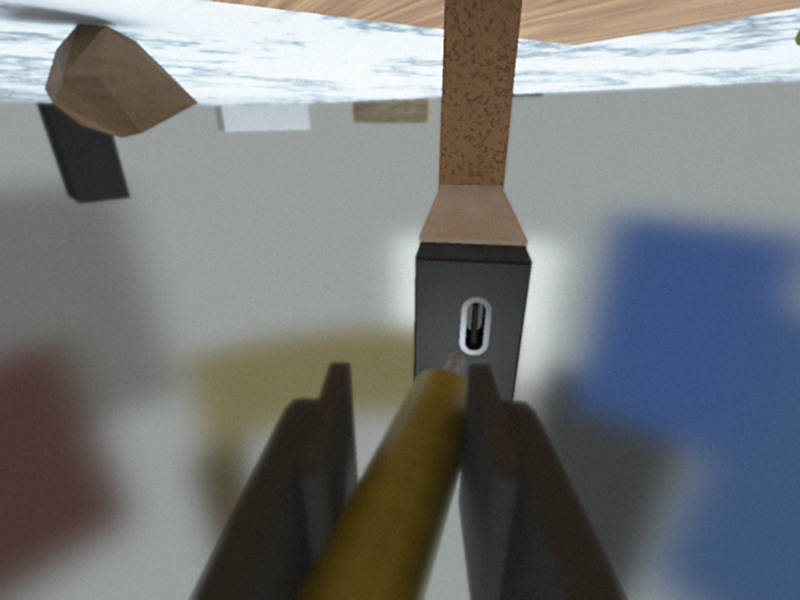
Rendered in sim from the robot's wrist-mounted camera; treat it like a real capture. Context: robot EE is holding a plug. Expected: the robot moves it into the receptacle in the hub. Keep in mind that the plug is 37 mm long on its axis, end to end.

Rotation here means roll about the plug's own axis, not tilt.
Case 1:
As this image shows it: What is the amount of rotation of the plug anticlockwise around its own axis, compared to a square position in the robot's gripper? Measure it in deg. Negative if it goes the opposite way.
-3

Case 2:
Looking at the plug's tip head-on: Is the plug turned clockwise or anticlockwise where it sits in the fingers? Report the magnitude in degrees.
3° anticlockwise
